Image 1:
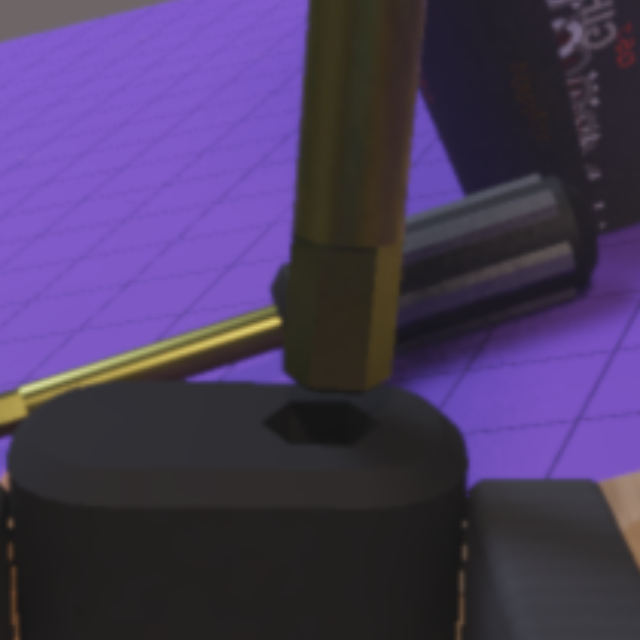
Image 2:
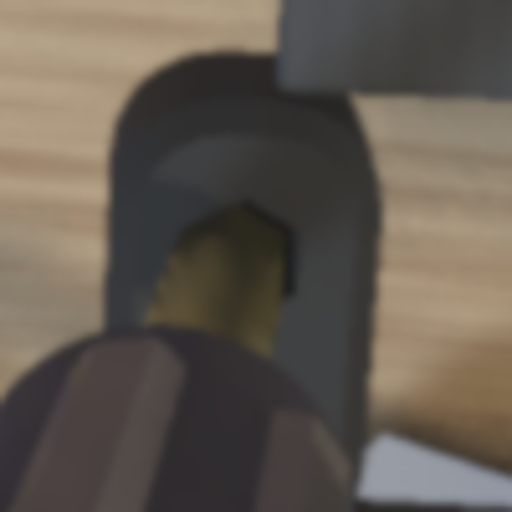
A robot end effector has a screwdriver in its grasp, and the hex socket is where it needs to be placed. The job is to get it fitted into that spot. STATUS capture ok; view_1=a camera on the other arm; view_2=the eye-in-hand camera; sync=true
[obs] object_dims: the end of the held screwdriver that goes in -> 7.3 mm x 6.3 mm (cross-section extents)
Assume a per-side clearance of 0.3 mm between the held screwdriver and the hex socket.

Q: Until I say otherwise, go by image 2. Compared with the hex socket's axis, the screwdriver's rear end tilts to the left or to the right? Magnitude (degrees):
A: 5 degrees left
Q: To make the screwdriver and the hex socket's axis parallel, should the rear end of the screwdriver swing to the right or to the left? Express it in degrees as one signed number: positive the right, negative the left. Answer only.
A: 5
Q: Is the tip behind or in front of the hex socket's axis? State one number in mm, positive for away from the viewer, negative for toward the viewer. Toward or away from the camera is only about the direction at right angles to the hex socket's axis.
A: -1.1
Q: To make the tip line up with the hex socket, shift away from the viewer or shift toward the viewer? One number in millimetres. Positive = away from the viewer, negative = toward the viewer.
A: 1.1
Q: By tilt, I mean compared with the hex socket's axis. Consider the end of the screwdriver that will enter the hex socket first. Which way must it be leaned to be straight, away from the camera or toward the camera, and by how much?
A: Toward the camera, 4°
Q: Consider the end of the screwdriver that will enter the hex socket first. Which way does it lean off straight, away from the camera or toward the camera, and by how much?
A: Away from the camera, 4°
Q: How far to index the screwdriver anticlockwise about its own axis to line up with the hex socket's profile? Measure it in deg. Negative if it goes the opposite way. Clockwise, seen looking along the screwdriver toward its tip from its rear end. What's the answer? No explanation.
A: 0
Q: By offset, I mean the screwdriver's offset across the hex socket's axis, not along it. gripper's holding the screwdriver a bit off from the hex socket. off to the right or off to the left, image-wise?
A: to the left
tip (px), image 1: (335, 380)
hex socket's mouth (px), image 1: (320, 422)
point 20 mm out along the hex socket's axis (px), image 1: (326, 129)
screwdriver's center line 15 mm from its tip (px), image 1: (354, 155)
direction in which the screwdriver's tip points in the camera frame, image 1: [-0.06, 0.92, 0.39]
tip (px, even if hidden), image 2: (230, 258)
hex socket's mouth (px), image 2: (242, 261)
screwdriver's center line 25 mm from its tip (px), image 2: (202, 356)
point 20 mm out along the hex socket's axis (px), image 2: (255, 359)
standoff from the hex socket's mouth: 2.7 mm
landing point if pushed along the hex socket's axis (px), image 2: (229, 246)
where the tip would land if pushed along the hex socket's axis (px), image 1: (334, 417)
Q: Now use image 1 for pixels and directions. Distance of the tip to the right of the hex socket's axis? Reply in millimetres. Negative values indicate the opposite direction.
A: 0.9
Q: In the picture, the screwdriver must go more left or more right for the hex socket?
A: More left
